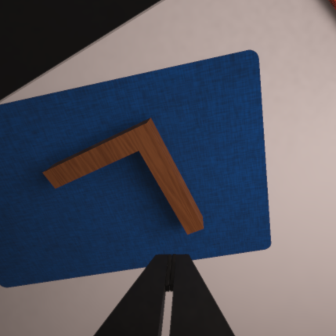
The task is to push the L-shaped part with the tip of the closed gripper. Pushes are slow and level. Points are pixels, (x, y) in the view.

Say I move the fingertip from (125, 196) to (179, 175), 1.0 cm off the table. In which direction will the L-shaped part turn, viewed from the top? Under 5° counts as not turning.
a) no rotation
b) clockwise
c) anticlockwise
c

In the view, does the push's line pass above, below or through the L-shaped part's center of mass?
Below it

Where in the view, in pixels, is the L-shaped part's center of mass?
(138, 170)
